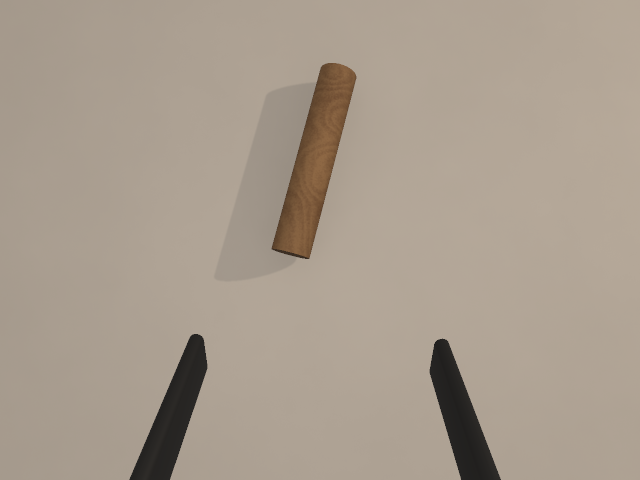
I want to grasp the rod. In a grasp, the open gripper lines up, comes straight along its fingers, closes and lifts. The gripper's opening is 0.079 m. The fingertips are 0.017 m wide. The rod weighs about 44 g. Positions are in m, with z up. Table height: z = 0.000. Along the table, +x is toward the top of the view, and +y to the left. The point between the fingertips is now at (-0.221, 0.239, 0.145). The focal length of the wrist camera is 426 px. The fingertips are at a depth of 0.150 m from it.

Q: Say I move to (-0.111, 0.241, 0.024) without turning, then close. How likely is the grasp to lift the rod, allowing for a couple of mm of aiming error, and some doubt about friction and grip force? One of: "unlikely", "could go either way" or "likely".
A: could go either way

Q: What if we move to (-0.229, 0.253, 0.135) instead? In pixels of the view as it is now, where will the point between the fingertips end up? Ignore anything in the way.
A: (280, 371)

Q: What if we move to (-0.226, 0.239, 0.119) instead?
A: (318, 358)

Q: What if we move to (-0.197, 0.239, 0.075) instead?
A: (319, 287)

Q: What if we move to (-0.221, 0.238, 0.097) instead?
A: (320, 339)

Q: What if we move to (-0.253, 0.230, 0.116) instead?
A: (340, 425)

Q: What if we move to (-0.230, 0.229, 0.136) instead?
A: (345, 375)

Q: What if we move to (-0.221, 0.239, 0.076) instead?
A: (319, 335)
